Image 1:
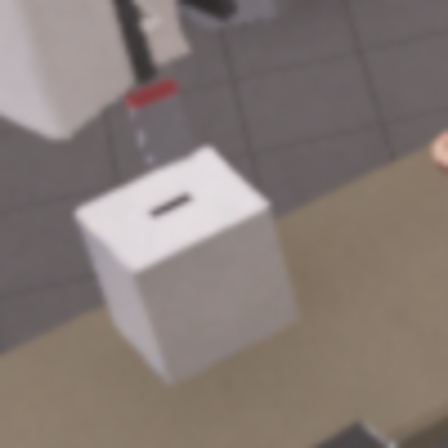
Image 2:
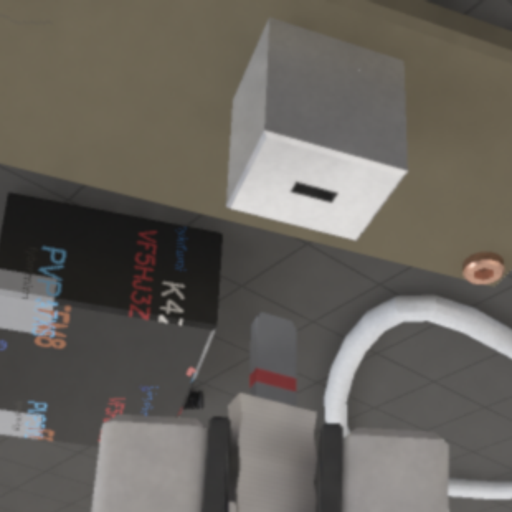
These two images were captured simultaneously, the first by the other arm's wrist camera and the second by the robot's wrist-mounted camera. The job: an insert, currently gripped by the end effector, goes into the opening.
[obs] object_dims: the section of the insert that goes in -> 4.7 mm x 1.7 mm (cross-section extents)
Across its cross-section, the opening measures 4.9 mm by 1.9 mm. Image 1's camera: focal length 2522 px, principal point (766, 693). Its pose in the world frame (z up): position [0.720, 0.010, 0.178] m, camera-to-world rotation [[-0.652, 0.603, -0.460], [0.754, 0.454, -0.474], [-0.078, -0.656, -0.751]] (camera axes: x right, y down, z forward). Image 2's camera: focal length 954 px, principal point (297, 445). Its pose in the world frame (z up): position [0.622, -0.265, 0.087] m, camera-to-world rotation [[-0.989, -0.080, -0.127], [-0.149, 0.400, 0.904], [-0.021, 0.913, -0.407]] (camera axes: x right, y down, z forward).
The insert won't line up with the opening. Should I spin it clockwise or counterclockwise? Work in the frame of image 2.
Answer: Spin it 7° counterclockwise.

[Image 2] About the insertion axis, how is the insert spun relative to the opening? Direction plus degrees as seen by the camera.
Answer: CW 7°

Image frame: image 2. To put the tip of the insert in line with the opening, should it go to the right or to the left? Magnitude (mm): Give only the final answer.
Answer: Right, 4 mm

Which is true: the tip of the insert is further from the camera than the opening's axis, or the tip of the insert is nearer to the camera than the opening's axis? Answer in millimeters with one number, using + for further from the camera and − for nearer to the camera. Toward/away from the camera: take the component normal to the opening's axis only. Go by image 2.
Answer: 8

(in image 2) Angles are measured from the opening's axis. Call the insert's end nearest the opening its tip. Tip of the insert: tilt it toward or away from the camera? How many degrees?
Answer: Toward, 3°
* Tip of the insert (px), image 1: (174, 161)
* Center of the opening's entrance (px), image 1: (170, 205)
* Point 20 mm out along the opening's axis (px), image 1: (118, 40)
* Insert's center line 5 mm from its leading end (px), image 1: (159, 118)
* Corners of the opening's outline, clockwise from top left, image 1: (145, 211), (187, 191), (196, 199), (153, 220)
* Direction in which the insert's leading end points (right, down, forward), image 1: [0.11, 0.69, 0.72]
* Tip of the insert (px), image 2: (273, 319)
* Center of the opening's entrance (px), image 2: (314, 192)
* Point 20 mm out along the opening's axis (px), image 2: (311, 355)
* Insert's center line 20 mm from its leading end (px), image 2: (271, 484)
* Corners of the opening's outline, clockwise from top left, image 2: (296, 181), (339, 192), (332, 203), (289, 192)
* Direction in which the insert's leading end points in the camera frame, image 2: [0.00, -0.89, 0.45]
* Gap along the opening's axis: 11 mm
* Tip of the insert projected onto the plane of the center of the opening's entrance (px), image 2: (276, 236)
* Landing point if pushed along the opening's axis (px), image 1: (202, 251)
